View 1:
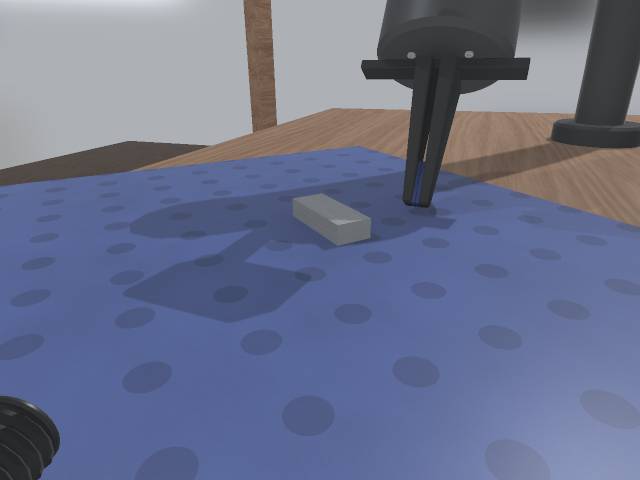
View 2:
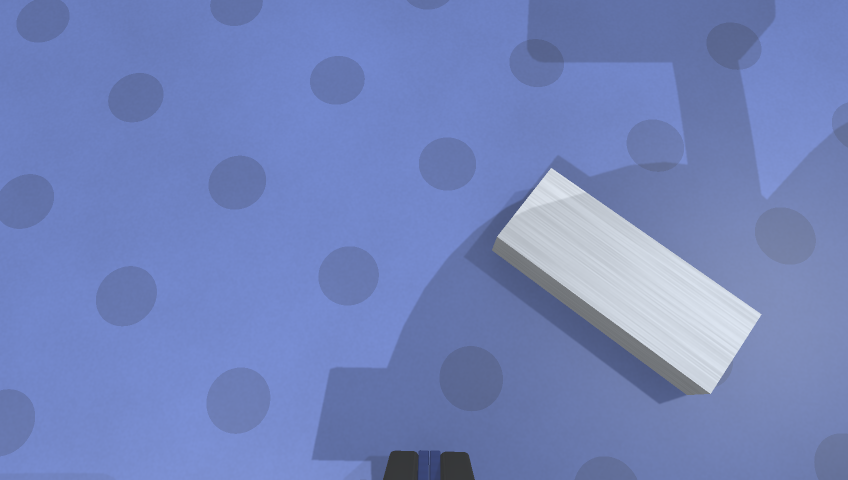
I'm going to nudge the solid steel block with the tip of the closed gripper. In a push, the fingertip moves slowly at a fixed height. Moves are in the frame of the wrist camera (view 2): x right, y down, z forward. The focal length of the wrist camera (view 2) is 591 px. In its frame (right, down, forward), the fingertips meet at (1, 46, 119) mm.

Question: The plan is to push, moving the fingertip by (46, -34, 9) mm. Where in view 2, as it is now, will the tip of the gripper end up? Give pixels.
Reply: (640, 296)

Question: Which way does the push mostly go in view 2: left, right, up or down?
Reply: right

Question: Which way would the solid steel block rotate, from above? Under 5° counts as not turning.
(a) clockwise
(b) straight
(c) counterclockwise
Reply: c
